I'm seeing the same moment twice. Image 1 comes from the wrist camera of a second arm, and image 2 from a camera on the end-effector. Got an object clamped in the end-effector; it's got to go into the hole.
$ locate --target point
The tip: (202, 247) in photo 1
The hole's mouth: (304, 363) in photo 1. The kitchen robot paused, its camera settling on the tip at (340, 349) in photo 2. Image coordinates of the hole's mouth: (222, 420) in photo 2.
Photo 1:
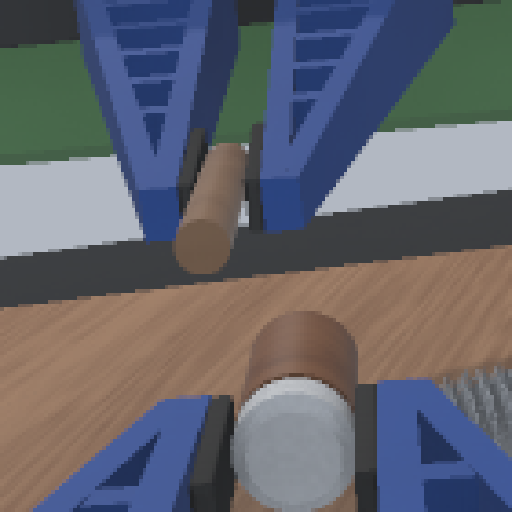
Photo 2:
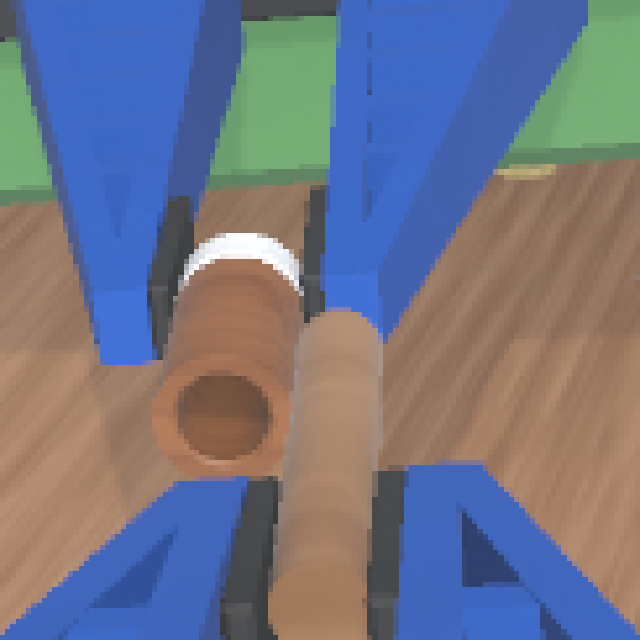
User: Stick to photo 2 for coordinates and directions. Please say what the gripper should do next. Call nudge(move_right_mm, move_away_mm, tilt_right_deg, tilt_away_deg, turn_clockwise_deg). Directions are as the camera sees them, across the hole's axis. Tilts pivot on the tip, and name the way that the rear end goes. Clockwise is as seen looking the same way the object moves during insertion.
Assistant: nudge(-7.0, 10.4, 0, 2, 0)

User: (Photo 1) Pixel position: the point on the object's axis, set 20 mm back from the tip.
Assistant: (218, 196)

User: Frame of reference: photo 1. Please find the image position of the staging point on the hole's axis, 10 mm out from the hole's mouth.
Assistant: (307, 331)

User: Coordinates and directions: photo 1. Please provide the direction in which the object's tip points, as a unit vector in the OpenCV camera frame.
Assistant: [-0.04, 0.35, -0.94]

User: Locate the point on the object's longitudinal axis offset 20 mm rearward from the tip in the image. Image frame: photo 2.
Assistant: (329, 485)

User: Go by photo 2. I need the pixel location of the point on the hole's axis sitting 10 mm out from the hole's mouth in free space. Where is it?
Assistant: (212, 486)

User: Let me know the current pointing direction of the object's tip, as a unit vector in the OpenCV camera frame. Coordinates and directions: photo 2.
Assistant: [0.05, -0.43, 0.90]

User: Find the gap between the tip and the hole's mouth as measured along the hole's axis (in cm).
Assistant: 1.0

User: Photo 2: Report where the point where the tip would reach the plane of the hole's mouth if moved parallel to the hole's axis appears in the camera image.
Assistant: (344, 289)

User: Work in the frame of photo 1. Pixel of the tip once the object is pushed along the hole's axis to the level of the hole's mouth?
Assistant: (192, 274)
